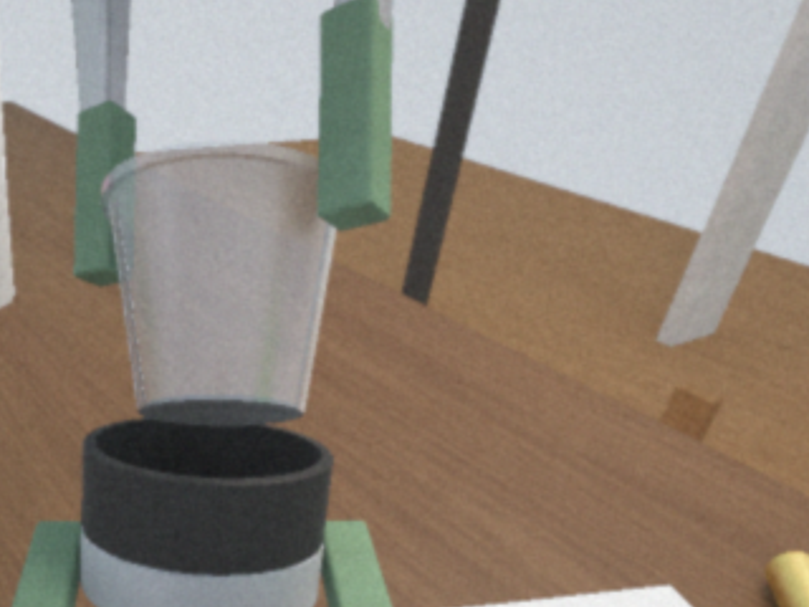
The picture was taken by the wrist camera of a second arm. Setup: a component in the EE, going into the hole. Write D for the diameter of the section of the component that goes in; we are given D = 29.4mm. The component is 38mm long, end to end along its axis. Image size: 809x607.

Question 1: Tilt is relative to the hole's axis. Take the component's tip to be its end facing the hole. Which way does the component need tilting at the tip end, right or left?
Left
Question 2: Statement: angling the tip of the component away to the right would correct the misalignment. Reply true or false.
false
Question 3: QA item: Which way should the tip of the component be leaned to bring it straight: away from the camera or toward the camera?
The tip should be leaned 22° away from the camera.
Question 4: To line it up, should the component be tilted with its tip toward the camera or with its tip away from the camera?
Tilt it 22° with its tip away from the camera.
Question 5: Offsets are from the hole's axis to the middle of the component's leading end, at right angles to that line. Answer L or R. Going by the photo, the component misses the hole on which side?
R
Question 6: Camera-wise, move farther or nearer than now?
Farther
